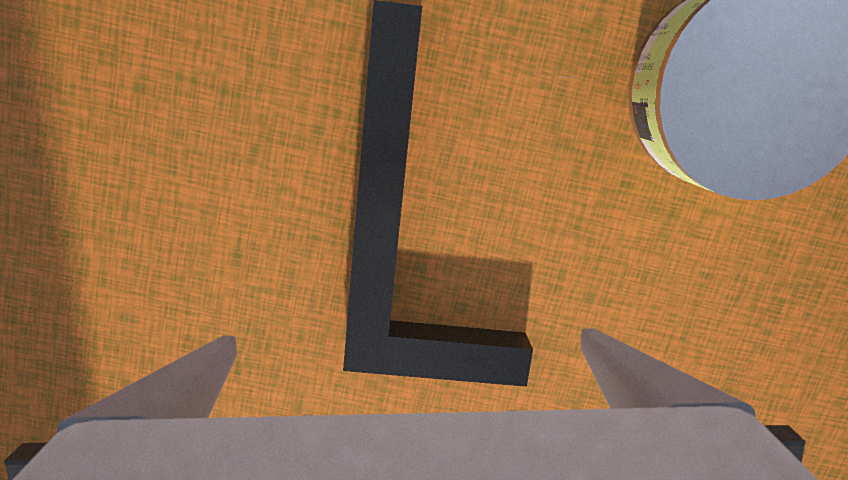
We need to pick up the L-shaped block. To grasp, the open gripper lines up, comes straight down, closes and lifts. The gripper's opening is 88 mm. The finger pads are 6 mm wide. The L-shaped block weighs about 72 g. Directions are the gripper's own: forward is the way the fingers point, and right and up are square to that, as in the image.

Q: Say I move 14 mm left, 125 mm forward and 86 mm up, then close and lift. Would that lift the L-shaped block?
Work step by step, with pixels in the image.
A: Open fingertips: [264, 22] and [478, 20]
Their height above the table: 4 mm
Way in: clear.
The fingers overlap it by 15 mm from their tips.
Width at the pads: 18 mm
Once gripped, the pads press on it head-on.
Weight: about 72 g
Center of mass: [404, 246], 95 mm horizontally from the middle of where it's gripped
The pads can hold that.
Answer: Yes
